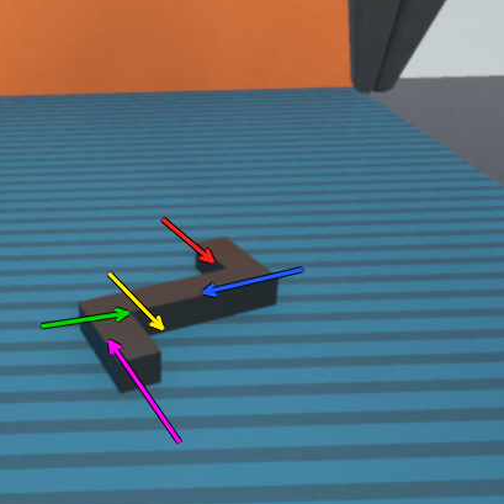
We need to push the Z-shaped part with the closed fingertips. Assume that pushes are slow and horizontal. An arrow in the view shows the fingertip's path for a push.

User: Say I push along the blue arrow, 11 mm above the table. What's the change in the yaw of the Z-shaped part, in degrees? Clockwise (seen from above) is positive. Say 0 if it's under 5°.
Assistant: 0
